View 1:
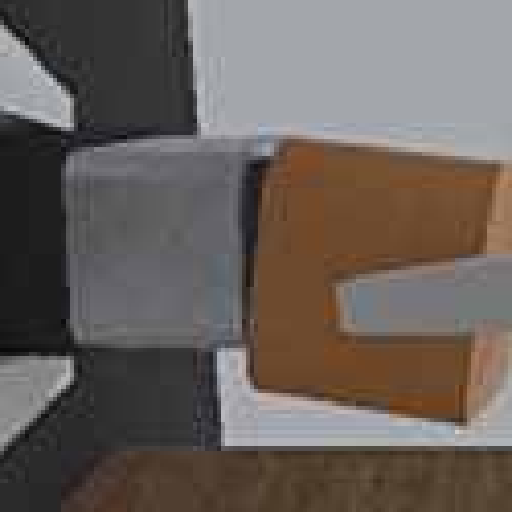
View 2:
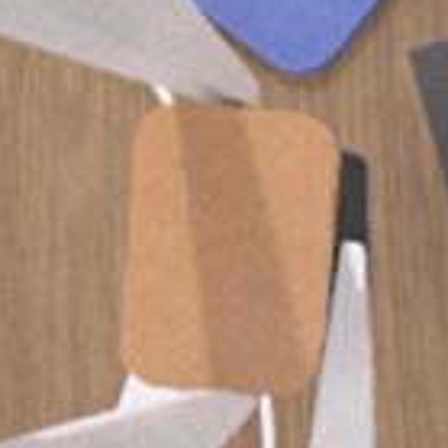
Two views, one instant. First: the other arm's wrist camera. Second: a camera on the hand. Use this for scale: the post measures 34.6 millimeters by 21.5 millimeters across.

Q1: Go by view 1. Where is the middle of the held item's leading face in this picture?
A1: [306, 256]
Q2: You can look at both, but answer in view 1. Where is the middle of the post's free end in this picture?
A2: [280, 234]
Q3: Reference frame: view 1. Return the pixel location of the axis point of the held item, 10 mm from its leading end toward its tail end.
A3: [389, 268]
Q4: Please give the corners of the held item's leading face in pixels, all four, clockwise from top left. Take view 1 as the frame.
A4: [269, 132], [360, 145], [335, 351], [238, 399]
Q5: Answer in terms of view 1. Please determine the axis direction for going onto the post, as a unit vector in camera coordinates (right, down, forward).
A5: [-0.98, -0.01, 0.22]
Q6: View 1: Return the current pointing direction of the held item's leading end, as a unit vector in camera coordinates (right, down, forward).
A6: [-0.96, -0.14, 0.25]
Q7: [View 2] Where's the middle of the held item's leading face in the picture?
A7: [248, 237]
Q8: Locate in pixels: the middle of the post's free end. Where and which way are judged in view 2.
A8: [236, 239]
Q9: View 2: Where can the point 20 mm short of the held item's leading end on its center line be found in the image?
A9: [231, 249]
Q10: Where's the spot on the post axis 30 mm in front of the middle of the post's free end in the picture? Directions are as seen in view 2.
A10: [180, 247]
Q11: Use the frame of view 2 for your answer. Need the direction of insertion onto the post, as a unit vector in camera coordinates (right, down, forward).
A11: [0.04, -0.02, 1.00]
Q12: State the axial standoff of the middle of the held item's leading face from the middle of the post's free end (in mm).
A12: 3 mm
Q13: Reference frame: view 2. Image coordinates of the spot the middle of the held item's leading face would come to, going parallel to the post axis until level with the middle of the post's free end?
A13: [252, 236]
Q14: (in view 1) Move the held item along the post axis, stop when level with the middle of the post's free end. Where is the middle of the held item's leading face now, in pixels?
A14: [281, 256]
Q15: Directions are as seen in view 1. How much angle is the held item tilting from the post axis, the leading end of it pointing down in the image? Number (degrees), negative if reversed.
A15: -7
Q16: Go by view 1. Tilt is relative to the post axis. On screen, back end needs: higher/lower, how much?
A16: Higher, 7°
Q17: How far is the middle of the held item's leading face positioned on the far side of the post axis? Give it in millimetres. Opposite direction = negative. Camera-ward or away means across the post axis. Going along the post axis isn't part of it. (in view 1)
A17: 1
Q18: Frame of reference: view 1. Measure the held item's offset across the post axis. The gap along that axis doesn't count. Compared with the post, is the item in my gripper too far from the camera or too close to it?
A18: It's too far from the camera.
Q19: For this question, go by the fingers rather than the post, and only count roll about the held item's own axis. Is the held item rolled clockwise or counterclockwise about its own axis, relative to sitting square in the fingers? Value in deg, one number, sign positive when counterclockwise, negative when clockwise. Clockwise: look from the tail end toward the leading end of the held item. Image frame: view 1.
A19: -4
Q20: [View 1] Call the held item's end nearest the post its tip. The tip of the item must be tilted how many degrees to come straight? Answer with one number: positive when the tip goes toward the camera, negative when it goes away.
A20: +2°
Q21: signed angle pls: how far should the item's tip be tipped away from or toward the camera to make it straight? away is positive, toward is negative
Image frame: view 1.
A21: -2°
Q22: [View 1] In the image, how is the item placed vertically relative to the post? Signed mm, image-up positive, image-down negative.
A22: -3 mm
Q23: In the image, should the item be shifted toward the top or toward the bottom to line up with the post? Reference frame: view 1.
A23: Toward the top
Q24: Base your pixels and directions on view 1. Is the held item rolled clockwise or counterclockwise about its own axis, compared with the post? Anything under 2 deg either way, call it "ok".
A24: clockwise
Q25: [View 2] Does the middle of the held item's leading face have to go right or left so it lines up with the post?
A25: left
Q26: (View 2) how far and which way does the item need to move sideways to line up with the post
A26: 3 mm left
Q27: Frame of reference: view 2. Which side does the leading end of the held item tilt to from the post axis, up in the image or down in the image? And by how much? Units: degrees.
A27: up, 3 deg
